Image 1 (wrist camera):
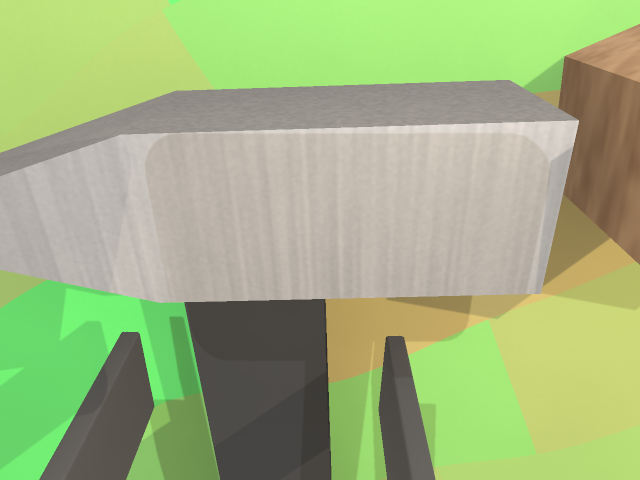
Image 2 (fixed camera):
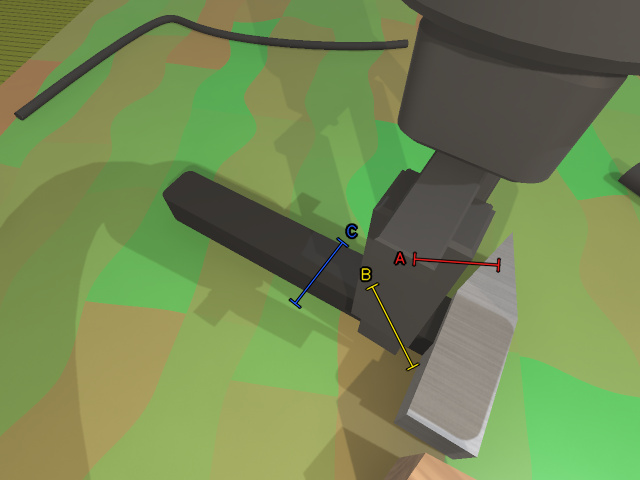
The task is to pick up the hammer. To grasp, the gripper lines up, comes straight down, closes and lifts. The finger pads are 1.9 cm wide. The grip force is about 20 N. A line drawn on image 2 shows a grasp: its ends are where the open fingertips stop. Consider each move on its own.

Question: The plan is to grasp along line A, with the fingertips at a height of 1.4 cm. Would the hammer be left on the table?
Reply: Yes.

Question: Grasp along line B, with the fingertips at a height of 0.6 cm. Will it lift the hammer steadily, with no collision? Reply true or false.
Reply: false
